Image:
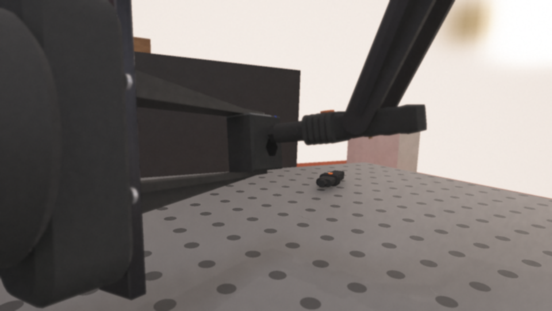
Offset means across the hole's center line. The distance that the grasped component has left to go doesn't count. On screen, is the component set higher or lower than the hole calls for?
higher
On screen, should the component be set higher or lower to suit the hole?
lower
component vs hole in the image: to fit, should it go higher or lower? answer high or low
low
